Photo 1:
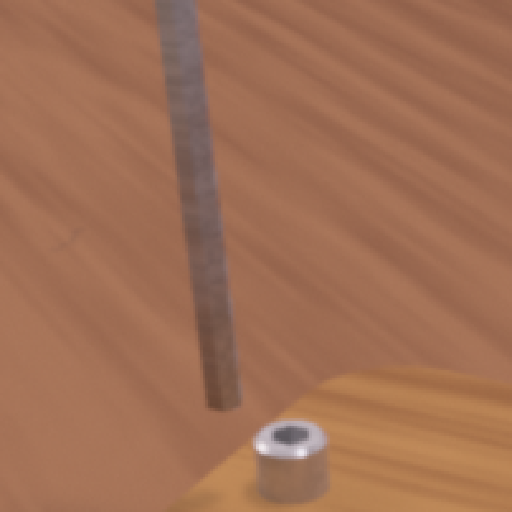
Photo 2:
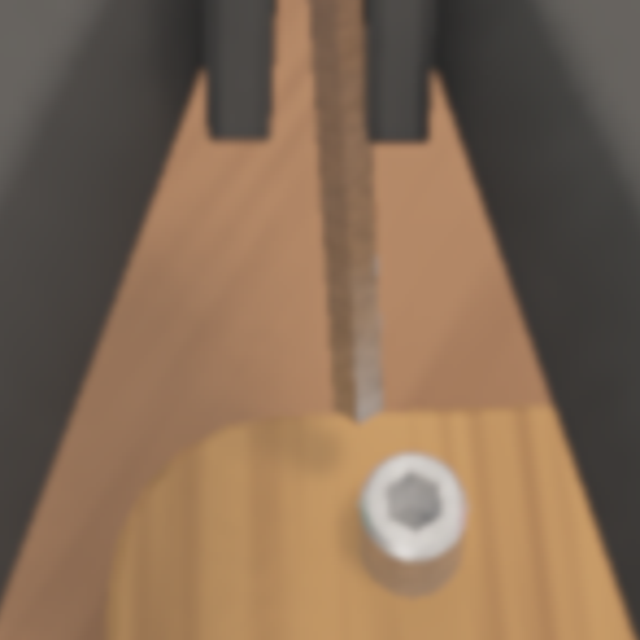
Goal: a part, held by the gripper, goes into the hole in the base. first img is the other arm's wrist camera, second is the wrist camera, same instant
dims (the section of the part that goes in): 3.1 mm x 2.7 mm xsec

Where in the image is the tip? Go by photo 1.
(225, 404)
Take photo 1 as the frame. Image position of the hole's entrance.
(290, 435)
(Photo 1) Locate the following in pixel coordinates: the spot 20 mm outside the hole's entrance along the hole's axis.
(277, 203)
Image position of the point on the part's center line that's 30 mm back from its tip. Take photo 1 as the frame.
(180, 43)
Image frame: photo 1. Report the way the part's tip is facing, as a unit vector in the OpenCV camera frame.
[0.12, 0.86, 0.50]
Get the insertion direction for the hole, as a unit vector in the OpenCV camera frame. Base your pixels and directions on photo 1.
[0.08, 0.87, 0.48]
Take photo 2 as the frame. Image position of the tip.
(358, 399)
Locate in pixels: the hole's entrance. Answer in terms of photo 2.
(413, 501)
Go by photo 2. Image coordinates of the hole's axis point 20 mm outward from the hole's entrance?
(426, 301)
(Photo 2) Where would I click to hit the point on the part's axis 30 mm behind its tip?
(340, 56)
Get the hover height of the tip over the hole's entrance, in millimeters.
3 mm
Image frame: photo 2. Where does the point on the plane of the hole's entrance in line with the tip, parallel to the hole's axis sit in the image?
(357, 429)
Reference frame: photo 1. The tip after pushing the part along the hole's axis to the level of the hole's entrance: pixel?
(227, 439)
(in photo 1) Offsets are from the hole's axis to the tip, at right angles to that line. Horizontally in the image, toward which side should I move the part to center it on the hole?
The right.
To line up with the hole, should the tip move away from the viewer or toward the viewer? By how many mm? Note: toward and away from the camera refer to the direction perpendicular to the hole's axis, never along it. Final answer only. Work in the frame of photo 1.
0 mm
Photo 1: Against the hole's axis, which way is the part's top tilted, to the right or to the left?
Left
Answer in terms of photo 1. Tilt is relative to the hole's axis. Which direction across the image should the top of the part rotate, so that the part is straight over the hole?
Right
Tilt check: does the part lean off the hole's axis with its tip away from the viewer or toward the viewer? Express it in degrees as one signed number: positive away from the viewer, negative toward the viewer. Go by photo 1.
1
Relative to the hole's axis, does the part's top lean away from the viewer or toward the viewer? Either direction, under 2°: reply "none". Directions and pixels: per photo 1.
none
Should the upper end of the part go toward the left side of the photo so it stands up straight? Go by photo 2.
No
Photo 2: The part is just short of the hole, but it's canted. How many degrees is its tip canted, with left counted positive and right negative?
-3°
